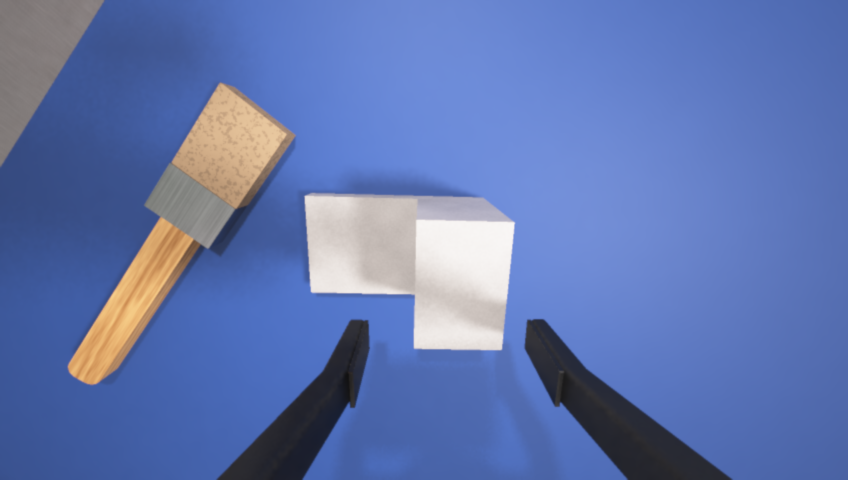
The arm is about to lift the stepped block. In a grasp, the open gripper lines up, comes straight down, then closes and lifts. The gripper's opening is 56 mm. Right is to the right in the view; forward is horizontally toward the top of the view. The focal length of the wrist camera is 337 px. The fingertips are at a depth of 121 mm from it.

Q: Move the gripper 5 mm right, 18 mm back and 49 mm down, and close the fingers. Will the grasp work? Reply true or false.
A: false

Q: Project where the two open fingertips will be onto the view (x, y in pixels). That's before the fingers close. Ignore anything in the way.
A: (393, 314) and (502, 314)
